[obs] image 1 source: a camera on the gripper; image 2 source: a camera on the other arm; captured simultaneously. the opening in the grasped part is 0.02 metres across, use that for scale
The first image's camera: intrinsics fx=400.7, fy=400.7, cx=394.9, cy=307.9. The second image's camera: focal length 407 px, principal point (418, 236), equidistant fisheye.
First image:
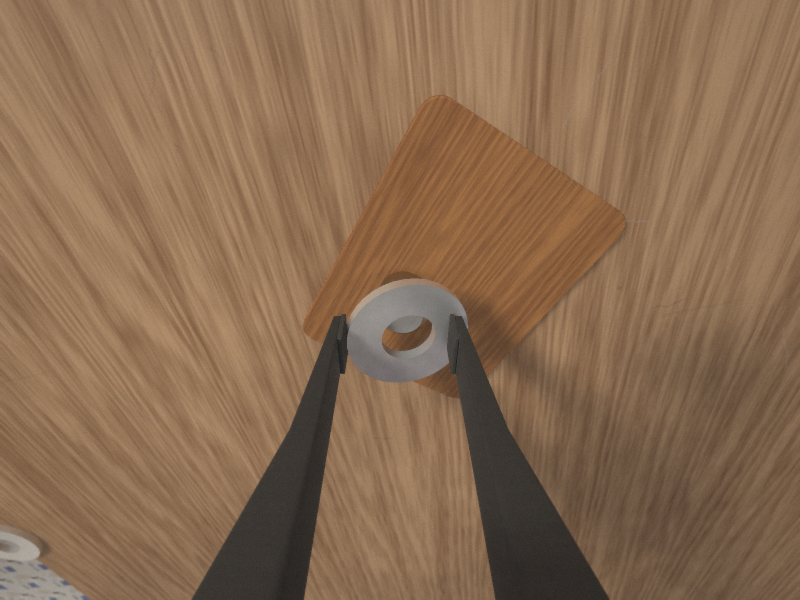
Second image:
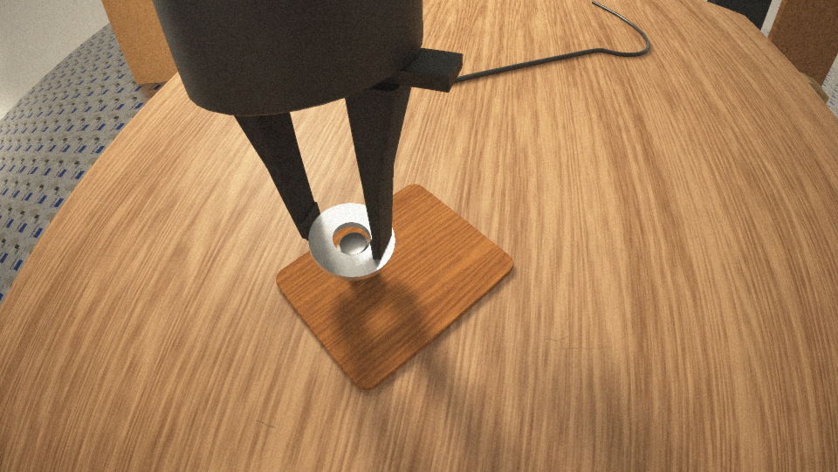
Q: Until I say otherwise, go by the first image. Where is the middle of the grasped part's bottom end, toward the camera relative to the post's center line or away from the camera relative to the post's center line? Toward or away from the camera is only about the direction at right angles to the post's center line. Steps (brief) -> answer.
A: The first image: leading end at (406, 330), post at (403, 317)
The second image: leading end at (351, 242), post at (353, 243)
Let g be the gap along the axis, d the offset away from the first image's camera, and s the offset to the right in the first image
s ≈ 1.0 mm
In the first image it looks 4.8 mm out along the axis: 0.58 g + 0.81 d = 4.8
In the second image it looks 0.6 mm out along the axis: 0.61 g - 0.66 d - 0.44 s = 0.6
Solving: g = 4.6 mm, d = 2.7 mm
So: away
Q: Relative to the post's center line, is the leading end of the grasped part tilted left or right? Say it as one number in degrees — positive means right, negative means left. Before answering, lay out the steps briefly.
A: Leading end at (406, 330)
10 mm back along its center line: (412, 347)
If it were straight, that would be at (406, 347)
The difference has a component of 5.5 px right
At about 2.84 px/mm, that's 5.5 / 2.84 = 1.9 mm
Its back end leans asin(1.9 / 10) = 11° that way, so its leading end points left
So: -11
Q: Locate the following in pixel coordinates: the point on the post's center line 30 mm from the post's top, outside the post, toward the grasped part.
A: (404, 372)
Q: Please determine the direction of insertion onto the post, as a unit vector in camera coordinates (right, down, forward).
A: [0.00, -0.56, 0.83]
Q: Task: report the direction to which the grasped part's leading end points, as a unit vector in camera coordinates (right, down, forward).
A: [-0.20, -0.56, 0.80]
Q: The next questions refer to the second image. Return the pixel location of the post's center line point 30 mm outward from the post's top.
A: (343, 206)
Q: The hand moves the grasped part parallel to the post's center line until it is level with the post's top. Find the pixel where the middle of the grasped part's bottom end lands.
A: (352, 247)
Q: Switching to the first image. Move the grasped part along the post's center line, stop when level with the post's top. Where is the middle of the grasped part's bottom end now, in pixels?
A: (405, 323)
